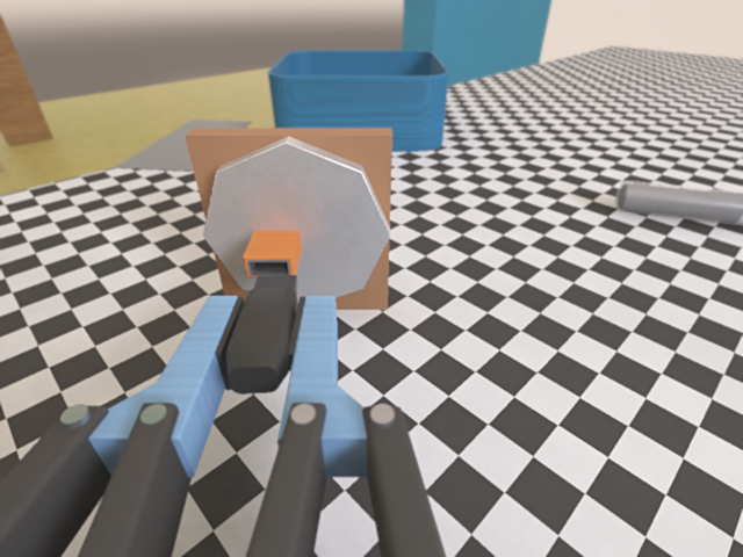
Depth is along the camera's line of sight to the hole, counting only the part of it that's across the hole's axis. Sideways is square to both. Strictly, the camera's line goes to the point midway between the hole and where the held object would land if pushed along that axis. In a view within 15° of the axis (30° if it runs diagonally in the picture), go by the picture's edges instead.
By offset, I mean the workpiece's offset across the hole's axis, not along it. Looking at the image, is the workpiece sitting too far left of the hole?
No
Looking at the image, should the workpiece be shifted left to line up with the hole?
Yes
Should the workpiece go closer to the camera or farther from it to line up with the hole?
Farther
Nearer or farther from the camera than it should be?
nearer
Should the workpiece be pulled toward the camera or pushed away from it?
pushed
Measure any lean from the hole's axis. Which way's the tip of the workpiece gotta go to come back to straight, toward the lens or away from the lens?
Toward
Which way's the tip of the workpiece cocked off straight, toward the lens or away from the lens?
Away
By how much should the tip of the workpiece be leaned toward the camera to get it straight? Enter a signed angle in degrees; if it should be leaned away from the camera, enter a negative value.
8°
